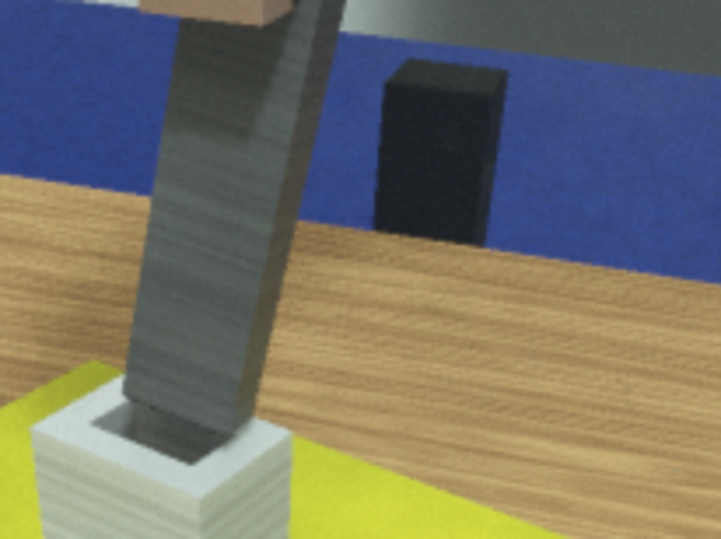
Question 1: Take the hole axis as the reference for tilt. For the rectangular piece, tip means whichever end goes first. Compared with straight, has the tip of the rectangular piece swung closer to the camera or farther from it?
closer

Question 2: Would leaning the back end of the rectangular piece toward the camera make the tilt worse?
No

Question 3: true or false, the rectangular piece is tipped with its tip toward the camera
true

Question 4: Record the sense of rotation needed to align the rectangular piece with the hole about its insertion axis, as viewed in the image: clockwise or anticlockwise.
clockwise

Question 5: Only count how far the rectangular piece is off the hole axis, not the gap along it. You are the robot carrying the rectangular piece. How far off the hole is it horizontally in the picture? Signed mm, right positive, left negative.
+3.4 mm

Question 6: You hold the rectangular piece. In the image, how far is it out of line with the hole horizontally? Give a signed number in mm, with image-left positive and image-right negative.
-3.4 mm

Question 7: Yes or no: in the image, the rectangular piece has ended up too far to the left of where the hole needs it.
No

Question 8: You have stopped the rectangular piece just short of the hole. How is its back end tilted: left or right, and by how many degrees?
Right, 11°
